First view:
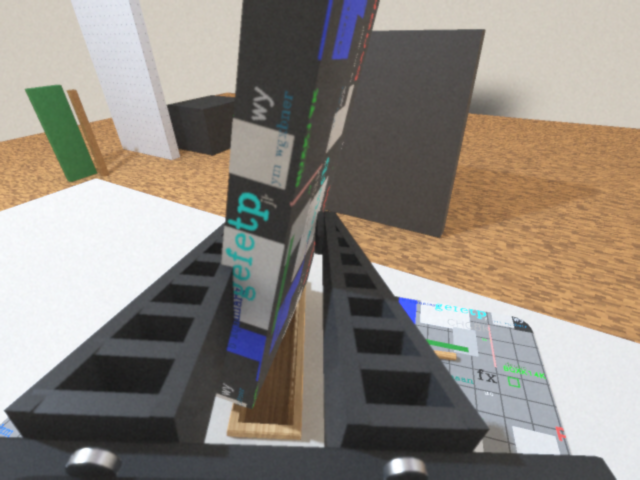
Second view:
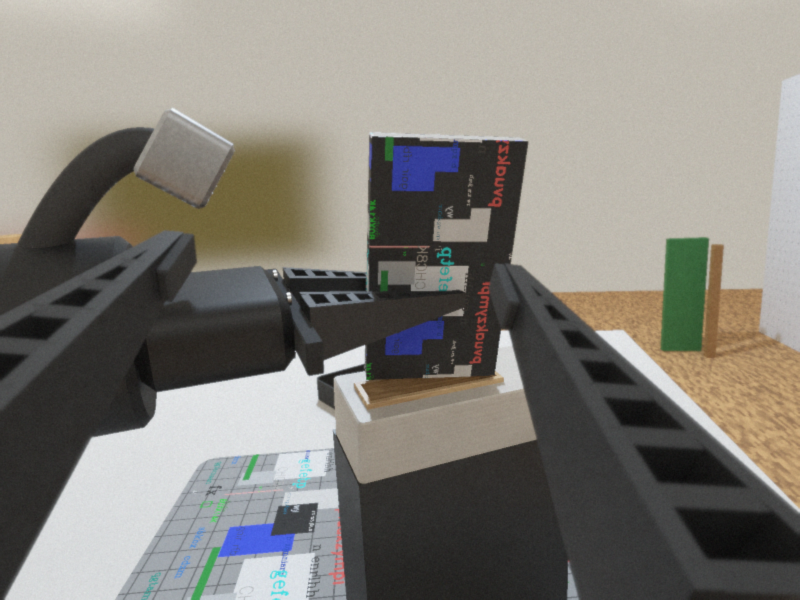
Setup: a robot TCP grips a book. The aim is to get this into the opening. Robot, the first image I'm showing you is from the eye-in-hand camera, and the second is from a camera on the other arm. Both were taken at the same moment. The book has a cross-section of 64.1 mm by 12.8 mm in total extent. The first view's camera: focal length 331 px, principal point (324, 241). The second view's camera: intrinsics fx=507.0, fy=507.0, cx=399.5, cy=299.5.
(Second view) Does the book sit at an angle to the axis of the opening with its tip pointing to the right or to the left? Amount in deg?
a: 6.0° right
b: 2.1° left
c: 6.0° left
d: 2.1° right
b

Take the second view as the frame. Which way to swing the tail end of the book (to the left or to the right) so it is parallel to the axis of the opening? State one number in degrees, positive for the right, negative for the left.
-2.1

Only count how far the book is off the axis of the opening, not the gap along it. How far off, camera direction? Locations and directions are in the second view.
2.9 mm too far from the camera.

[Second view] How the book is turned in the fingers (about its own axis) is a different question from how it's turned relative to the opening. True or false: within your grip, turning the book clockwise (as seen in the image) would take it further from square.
True

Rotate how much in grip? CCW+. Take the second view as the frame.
+14.0°

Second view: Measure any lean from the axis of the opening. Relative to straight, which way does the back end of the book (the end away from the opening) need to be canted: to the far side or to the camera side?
Far side

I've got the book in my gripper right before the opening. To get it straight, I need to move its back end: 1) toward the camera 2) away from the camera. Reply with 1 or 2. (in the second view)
2

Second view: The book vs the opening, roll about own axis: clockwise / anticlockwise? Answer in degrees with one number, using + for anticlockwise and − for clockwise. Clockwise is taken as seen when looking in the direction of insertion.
-14.0

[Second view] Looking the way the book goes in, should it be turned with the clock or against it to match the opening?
Against it
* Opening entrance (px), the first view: (276, 334)
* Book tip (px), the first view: (269, 325)
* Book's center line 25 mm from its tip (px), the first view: (280, 273)
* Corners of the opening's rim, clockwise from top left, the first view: (265, 275), (300, 279), (293, 425), (237, 422)
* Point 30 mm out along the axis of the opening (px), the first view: (283, 272)
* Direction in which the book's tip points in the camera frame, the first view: [-0.22, 0.82, 0.52]
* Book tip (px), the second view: (429, 370)
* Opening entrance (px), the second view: (429, 379)
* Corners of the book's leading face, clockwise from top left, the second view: (364, 366), (487, 362), (494, 375), (366, 380)
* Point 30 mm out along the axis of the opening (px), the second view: (432, 324)
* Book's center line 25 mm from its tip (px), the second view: (432, 326)
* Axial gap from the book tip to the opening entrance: 3.5 mm
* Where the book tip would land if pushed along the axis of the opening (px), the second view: (428, 376)
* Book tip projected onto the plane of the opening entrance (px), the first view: (269, 332)

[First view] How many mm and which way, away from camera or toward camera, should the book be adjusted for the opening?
0.8 mm toward the camera.

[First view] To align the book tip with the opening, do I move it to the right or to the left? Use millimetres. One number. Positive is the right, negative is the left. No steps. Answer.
2.8

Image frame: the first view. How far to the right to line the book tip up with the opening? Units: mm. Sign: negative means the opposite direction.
2.8
